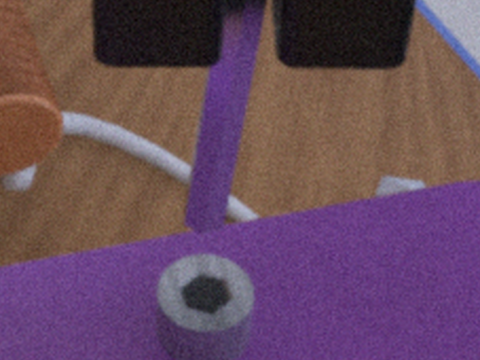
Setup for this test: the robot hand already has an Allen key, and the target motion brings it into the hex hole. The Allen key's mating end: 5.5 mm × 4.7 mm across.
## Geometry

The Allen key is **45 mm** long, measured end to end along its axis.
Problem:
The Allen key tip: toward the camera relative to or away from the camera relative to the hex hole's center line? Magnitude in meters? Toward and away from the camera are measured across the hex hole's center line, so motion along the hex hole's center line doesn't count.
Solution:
away, 0.0048 m
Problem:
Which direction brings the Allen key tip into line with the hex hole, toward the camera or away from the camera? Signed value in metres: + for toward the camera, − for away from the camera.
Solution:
0.0048
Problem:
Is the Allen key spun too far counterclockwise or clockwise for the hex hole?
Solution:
Clockwise
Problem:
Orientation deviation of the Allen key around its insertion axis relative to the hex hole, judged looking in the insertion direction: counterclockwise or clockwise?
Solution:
clockwise
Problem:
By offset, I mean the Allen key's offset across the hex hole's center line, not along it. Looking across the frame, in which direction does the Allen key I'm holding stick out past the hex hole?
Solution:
To the left.
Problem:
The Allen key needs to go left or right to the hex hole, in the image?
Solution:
Right
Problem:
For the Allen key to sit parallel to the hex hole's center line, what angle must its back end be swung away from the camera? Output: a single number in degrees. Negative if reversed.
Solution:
-3.6
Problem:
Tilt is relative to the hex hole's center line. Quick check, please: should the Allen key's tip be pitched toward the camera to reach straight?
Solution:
No
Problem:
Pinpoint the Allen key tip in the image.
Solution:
(203, 220)
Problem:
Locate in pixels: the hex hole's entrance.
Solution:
(205, 292)
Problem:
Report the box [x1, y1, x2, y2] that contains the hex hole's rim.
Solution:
[181, 273, 229, 311]
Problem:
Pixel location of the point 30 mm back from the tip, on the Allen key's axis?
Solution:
(237, 26)
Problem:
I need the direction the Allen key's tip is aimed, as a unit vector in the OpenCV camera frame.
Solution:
[-0.08, 0.75, 0.66]
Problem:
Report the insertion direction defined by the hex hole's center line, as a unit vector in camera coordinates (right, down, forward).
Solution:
[0.02, 0.72, 0.70]
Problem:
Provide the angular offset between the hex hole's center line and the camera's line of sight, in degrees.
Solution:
37.9 degrees
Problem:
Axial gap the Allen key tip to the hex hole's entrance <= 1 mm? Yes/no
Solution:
no
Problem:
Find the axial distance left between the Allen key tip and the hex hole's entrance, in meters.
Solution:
0.0078 m
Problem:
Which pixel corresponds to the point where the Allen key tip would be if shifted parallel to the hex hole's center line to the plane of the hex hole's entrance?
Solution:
(201, 261)
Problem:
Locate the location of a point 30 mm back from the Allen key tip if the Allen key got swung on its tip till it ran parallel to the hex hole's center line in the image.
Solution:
(212, 35)
